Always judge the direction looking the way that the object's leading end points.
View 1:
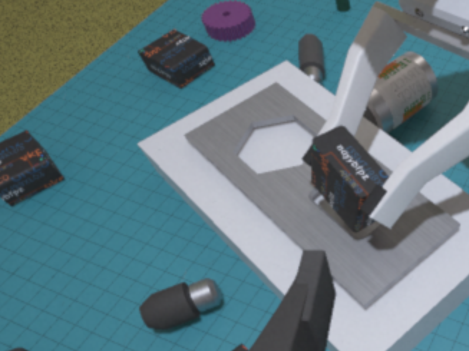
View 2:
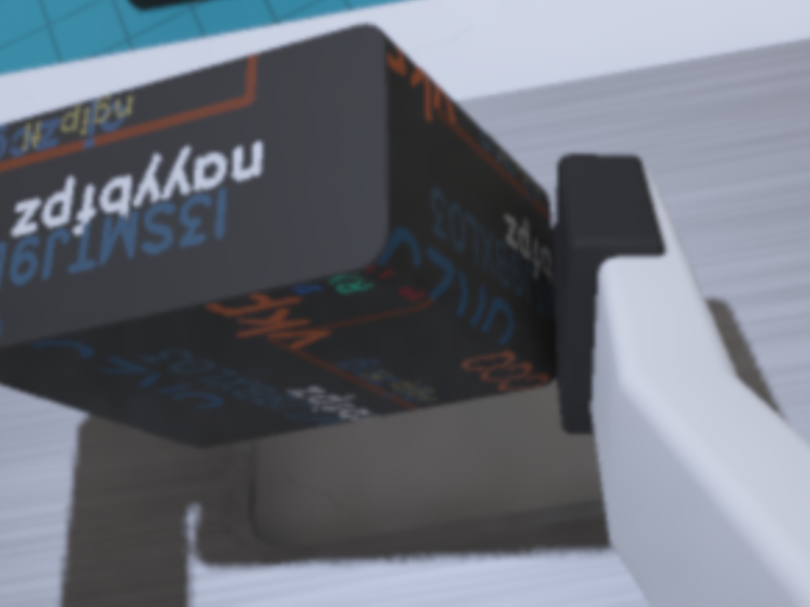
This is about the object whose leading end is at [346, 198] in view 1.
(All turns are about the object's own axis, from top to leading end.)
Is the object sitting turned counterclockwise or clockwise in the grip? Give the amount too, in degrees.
Counterclockwise, 4 degrees
